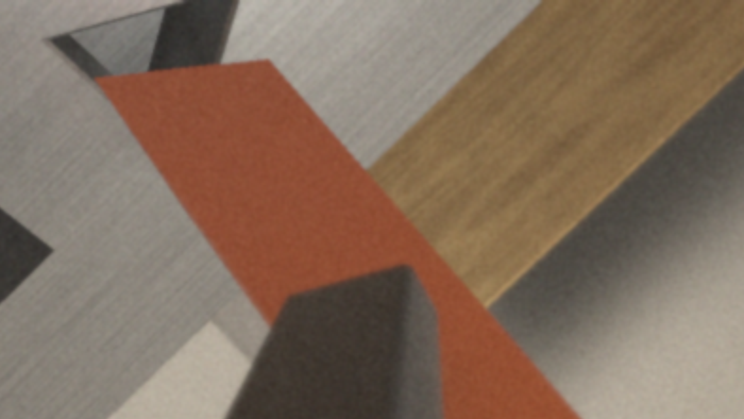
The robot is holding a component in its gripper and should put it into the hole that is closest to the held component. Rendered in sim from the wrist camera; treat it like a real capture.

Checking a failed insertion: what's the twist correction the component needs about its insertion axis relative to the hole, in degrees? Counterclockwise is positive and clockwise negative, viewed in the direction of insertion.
13°
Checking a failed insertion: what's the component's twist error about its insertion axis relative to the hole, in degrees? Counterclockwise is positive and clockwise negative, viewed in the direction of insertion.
-13°
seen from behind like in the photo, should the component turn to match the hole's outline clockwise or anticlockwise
anticlockwise
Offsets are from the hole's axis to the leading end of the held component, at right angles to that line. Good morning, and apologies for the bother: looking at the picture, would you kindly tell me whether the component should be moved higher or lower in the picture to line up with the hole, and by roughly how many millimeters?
Higher, by 2.3 mm
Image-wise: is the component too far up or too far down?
Too far down
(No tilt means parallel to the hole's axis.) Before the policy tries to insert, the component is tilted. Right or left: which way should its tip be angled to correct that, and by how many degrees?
Right, 5 degrees
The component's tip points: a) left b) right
a
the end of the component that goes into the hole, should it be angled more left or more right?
right
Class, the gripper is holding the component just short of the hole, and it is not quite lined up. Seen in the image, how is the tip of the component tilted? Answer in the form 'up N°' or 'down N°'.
up 7°
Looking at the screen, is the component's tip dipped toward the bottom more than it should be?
No
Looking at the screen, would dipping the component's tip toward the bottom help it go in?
Yes
